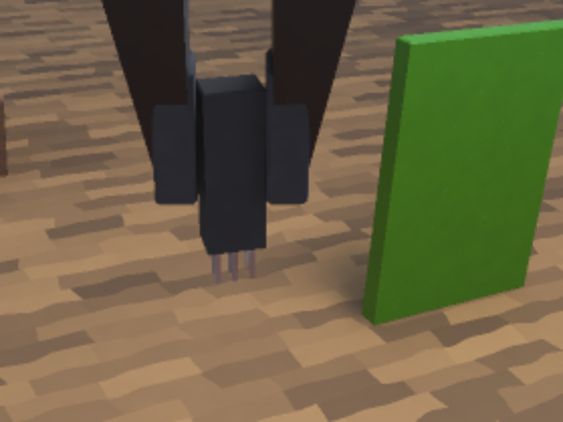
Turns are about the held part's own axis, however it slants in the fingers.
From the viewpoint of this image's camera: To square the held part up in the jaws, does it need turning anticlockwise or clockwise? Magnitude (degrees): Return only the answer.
Clockwise, 13°
